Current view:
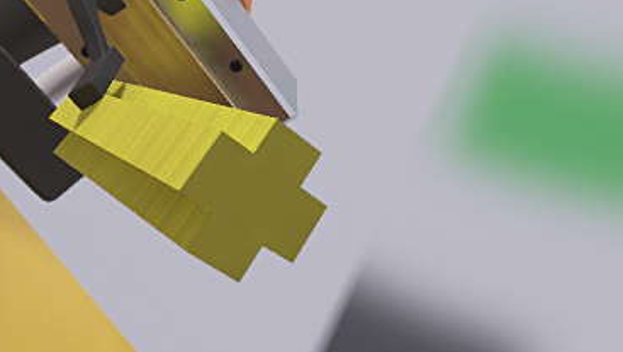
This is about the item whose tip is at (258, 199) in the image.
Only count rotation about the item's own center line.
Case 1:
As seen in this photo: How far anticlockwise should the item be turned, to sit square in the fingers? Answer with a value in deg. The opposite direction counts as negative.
-14

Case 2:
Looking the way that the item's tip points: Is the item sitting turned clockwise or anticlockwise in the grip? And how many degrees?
Clockwise, 14 degrees

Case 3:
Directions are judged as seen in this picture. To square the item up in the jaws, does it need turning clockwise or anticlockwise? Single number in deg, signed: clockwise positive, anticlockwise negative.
14
